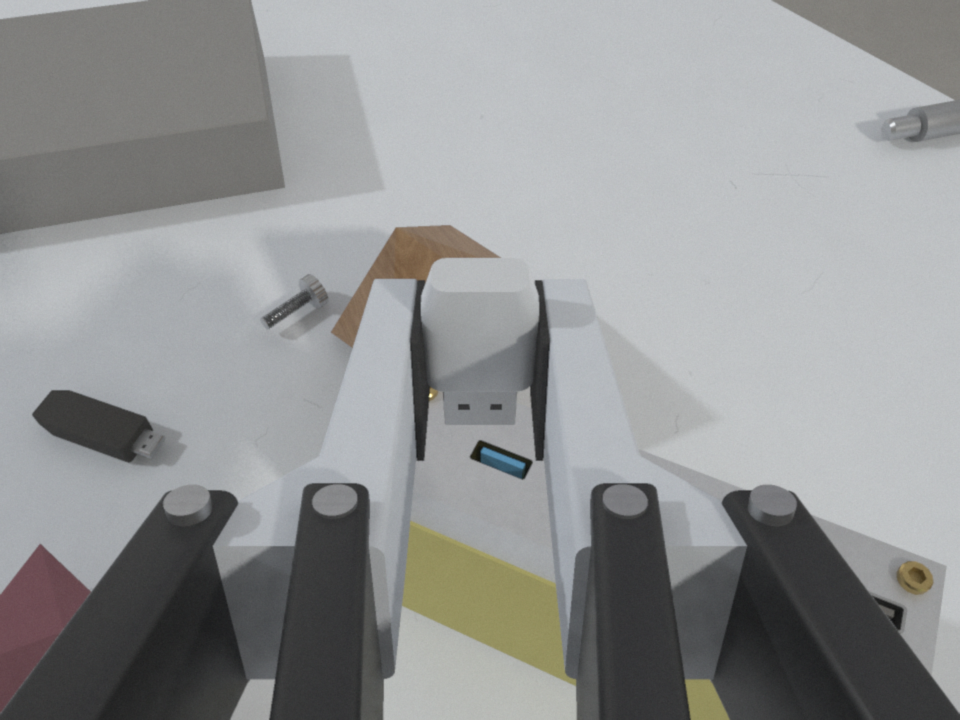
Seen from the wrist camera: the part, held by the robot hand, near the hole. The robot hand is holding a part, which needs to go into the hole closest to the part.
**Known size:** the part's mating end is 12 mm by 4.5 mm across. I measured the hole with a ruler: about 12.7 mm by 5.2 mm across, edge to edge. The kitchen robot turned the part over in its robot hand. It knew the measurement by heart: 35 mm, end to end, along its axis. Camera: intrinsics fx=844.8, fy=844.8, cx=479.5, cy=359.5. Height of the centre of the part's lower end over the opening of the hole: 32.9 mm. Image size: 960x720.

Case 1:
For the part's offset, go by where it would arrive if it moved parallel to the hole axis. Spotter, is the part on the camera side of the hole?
Yes
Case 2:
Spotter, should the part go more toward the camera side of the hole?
No
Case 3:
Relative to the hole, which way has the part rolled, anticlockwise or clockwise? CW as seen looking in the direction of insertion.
anticlockwise
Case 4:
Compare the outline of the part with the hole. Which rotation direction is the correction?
Clockwise
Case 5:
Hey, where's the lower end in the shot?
(480, 414)
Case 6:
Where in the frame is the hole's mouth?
(501, 459)
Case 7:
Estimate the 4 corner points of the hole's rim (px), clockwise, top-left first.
(478, 438), (533, 460), (524, 480), (468, 458)
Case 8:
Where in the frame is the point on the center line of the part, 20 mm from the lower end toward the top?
(480, 342)
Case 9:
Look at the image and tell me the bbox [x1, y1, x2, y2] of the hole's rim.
[468, 438, 533, 480]
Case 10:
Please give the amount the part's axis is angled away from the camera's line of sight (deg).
33.2
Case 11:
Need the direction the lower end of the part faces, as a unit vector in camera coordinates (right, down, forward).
[0.00, 0.60, 0.80]
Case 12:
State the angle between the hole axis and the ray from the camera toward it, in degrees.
30.2
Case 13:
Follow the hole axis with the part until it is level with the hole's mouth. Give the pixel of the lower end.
(480, 503)
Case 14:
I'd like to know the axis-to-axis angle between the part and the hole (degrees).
0.0
